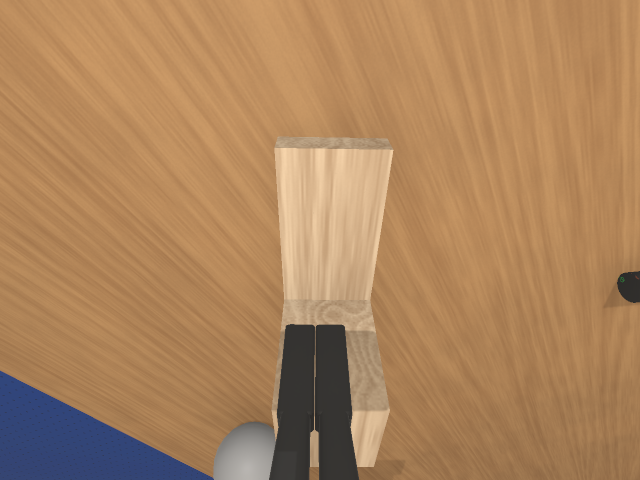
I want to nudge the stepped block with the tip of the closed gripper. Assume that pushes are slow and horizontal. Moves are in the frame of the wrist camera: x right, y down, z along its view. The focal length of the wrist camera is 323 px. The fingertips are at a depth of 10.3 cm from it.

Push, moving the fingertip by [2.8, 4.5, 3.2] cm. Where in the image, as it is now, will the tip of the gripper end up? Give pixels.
[382, 418]

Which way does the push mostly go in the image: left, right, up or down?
down

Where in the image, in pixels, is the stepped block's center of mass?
[327, 338]

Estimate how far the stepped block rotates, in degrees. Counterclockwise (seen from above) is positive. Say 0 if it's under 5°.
-12
